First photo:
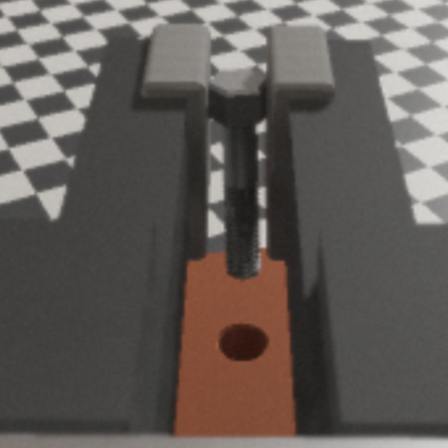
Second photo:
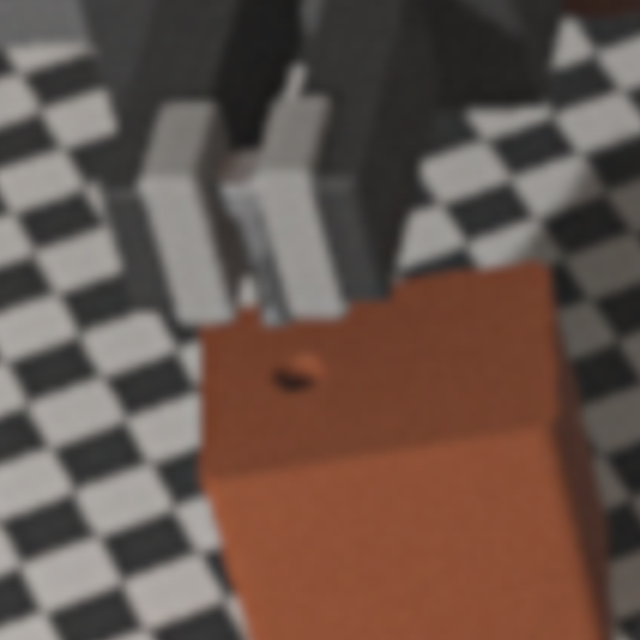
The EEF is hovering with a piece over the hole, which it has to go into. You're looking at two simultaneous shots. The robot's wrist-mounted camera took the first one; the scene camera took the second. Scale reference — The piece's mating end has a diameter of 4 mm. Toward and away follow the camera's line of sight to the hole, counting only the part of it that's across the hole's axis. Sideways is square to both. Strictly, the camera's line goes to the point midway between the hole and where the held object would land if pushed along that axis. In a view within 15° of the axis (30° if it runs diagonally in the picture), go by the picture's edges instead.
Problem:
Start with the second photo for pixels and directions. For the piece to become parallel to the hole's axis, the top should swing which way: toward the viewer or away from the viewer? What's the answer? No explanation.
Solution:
Away

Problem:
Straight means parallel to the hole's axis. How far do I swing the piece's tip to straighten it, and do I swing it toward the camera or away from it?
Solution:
5°, toward the camera

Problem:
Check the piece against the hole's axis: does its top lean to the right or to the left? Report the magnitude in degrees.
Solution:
0 deg

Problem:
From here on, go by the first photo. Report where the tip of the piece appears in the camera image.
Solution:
[243, 270]

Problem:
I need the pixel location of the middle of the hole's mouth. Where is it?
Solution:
[242, 342]

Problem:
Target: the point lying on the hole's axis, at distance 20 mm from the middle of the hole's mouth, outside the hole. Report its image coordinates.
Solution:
[244, 192]

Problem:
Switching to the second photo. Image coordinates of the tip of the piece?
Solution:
[279, 316]

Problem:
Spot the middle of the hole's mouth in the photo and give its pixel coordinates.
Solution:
[298, 374]

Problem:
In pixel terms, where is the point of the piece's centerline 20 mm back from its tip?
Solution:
[246, 189]

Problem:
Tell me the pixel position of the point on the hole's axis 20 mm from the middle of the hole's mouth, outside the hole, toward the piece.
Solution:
[261, 241]

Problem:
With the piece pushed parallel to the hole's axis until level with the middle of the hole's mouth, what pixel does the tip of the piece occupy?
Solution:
[297, 377]

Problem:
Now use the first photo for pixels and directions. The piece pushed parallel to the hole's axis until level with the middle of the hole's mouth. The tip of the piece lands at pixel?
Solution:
[242, 338]
